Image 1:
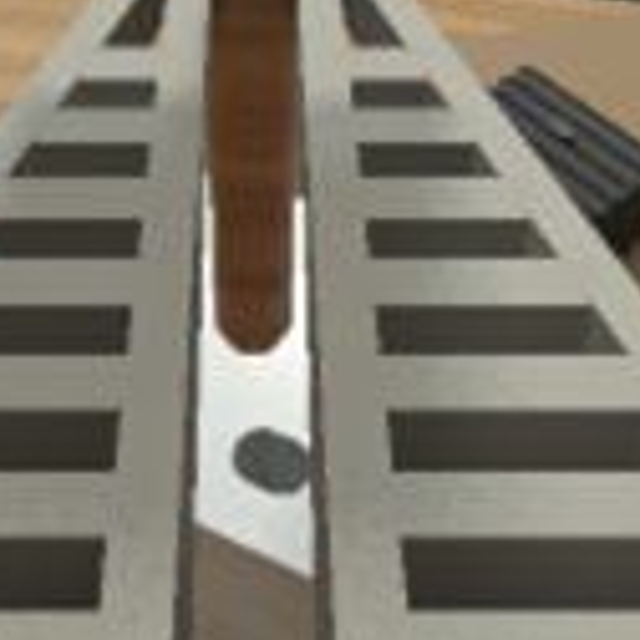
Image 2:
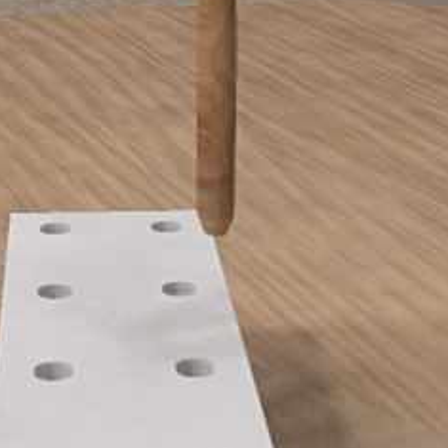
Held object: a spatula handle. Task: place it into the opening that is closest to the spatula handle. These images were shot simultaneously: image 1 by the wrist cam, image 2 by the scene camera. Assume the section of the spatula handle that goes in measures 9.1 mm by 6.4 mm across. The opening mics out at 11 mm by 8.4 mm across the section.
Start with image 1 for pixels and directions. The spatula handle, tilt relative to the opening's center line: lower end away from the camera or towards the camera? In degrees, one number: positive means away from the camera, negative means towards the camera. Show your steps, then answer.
If it were straight, the spatula handle would be seen about 36° from end-on
It's seen about 36° from end-on
Its top leans 36 - 36 = 0°
Answer: 0

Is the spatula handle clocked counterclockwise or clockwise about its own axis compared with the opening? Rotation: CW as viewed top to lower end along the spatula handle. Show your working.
Across its lower end, its midline runs from (229, 341) to (277, 342)
Matched to the opening, that would run from (232, 332) to (275, 351)
So it's rolled about 25° counterclockwise
Answer: Counterclockwise

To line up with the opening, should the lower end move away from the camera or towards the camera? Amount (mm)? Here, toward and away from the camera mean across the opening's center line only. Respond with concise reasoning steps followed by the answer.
Image 1: lower end at (253, 341), opening at (272, 461)
Image 2: lower end at (215, 233), opening at (195, 368)
Let g be the gap along the axis, d the offset away from image 1's camera, and s the offset to the right in image 1
s ≈ -2.0 mm
In image 1 it looks 12.5 mm out along the axis: 0.52 g + 0.85 d + 0.01 s = 12.5
In image 2 it looks 27.1 mm out along the axis: 0.93 g - 0.19 d + 0.31 s = 27.1
Solving: g = 29.2 mm, d = -3.1 mm
Answer: Away, 3.1 mm

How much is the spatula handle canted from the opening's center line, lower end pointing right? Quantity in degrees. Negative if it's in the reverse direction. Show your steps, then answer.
Lower end at (253, 341)
30 mm back along its center line: (253, 155)
If it were straight, that would be at (249, 154)
The difference has a component of 3.7 px right
At about 10.1 px/mm, that's 3.7 / 10.1 = 0.4 mm
Its top leans asin(0.4 / 30) = 1° that way, so its lower end points left
Answer: -1
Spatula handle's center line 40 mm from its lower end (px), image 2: (217, 28)
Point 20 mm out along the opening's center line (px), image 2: (195, 276)
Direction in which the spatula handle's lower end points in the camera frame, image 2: [0.00, 0.91, 0.42]
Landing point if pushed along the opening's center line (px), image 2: (213, 368)
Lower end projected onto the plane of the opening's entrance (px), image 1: (256, 484)

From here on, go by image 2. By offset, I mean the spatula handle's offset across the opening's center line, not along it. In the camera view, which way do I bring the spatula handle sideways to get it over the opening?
To the left

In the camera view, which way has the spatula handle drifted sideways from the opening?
To the right
